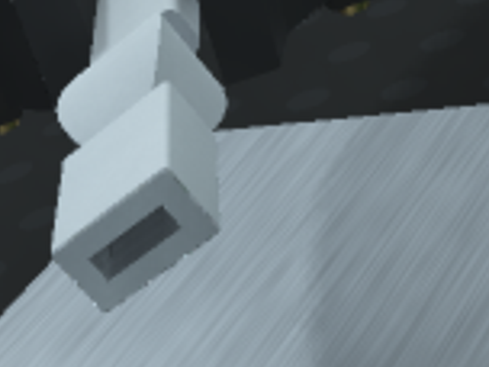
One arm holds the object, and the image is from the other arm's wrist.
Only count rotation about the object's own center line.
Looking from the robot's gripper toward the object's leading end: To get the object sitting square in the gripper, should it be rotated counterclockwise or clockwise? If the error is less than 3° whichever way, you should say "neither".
counterclockwise

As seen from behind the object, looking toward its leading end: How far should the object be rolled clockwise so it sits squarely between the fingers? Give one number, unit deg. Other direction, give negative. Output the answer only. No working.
-21

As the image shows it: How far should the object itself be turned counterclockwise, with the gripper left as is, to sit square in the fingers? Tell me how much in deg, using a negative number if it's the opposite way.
-21
